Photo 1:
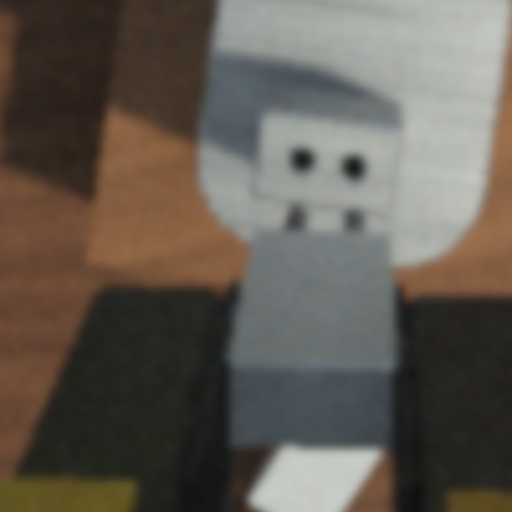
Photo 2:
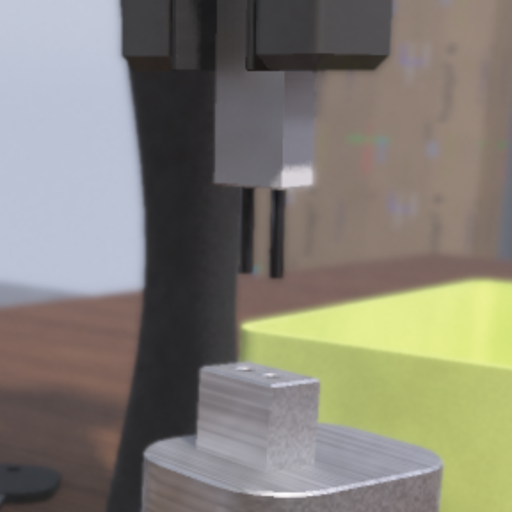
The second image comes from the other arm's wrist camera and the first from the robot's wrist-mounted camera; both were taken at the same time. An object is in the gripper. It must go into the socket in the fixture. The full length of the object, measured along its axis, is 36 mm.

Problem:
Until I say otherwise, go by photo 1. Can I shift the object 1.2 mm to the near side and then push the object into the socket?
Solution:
No. Swing the object's rear end 3.0 degrees to the near side, pivoting on its tip. Turn it 7.1 degrees clockwise, as seen from its rear end. Then make that move, and slide it straight in.
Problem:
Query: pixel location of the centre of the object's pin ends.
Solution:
(326, 216)
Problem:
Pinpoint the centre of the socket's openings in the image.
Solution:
(326, 164)
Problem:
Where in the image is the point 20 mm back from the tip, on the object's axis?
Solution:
(318, 307)
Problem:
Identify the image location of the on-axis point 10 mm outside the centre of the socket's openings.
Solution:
(324, 193)
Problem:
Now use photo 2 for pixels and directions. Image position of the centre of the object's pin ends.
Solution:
(260, 276)
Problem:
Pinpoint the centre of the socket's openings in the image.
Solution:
(259, 372)
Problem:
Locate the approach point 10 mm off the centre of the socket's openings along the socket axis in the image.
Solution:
(263, 297)
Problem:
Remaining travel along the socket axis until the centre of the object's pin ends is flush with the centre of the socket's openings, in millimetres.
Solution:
12.9 mm
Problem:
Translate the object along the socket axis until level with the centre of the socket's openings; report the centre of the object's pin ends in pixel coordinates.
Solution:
(255, 373)
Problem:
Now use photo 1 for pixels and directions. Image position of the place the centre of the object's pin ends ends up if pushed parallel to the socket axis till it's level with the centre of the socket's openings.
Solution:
(329, 176)
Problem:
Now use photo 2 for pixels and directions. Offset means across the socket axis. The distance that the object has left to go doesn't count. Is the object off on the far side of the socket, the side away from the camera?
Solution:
No
